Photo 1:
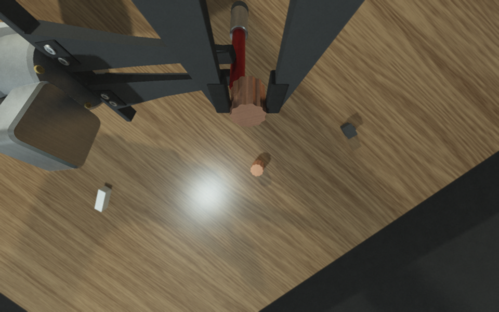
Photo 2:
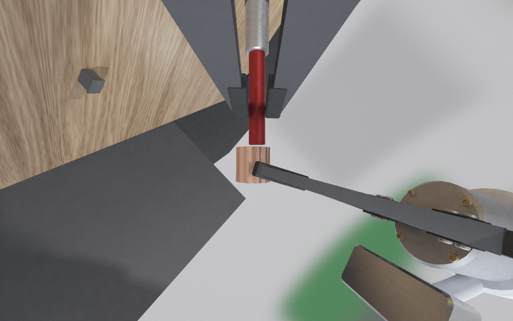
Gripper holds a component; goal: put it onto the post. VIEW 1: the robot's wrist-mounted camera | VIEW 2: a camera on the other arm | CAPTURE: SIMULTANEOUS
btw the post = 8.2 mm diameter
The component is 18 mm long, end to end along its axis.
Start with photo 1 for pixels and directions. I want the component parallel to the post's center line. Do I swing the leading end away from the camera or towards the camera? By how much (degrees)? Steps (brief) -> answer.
If it were straight, the component would be seen about 44° from end-on
It's seen about 44° from end-on
Its tail end leans 44 - 44 = 0°
=> 0°
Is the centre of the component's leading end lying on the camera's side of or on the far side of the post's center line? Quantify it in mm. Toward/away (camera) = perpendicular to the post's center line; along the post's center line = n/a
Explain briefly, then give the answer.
Photo 1: leading end at [248, 89], post at [237, 86]
Photo 2: leading end at [253, 147], post at [256, 144]
Let g be the gap along the axis, d the offset away from photo 1's camera, and s the offset to the right in photo 1
s ≈ 5.7 mm
In photo 1 it looks 0.9 mm out along the axis: 0.68 g + 0.73 d - 0.03 s = 0.9
In photo 2 it looks 1.4 mm out along the axis: 1.0 g - 0.02 d + 0.06 s = 1.4
Solving: g = 1.1 mm, d = 0.5 mm
=> far side, 0.5 mm
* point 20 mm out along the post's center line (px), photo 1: [236, 117]
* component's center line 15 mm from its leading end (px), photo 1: [248, 111]
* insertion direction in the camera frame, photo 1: [0.00, -0.88, 0.48]
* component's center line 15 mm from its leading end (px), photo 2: [253, 176]
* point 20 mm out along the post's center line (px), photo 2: [256, 185]
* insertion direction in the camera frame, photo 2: [0.00, -1.00, -0.01]
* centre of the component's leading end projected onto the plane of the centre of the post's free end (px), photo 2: [253, 145]
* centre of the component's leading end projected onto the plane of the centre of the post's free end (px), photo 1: [248, 87]
